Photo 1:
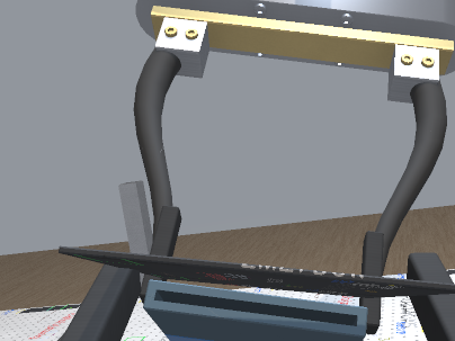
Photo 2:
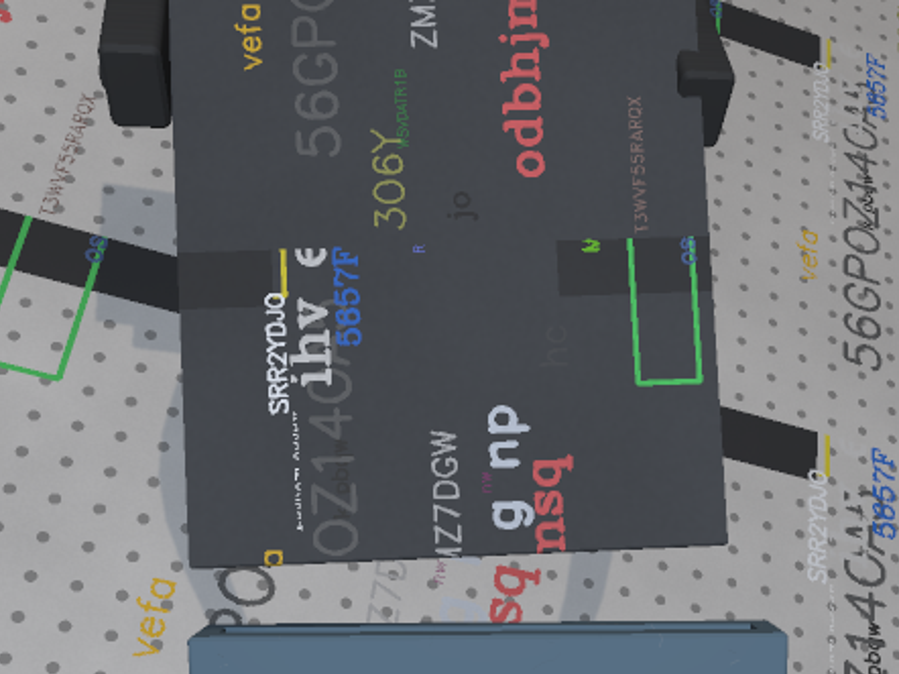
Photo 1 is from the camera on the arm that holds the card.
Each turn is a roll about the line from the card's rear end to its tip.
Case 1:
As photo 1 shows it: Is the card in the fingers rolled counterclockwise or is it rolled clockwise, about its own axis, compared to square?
clockwise

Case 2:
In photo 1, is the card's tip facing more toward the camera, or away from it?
away
